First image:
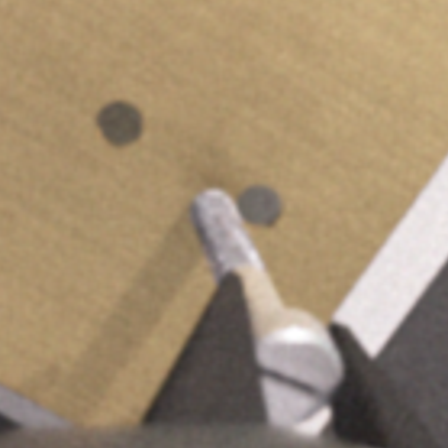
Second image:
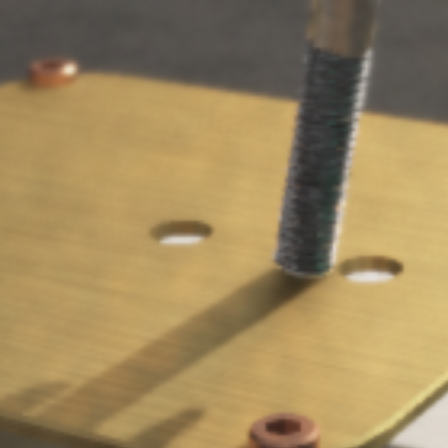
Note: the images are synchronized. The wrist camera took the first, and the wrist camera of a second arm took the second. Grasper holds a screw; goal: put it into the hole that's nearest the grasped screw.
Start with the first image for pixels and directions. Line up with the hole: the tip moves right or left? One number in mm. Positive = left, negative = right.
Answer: -6.4

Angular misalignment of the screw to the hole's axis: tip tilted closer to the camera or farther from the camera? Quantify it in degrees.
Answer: Closer, 7 deg

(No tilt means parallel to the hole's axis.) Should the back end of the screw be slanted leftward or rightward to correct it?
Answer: It should be slanted leftward.

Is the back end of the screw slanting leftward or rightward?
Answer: It slants rightward.
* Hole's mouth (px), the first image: (258, 207)
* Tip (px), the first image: (210, 210)
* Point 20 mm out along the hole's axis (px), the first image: (268, 263)
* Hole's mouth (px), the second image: (369, 268)
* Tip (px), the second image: (303, 264)
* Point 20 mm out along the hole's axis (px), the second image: (369, 55)
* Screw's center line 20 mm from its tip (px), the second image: (336, 60)
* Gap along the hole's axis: 0.7 mm
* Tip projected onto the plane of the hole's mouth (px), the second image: (303, 271)
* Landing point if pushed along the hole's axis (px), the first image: (210, 208)

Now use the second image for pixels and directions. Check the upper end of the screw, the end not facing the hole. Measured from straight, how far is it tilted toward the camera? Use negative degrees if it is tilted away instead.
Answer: 5°

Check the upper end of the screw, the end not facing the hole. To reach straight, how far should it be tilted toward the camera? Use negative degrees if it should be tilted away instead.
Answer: -5°
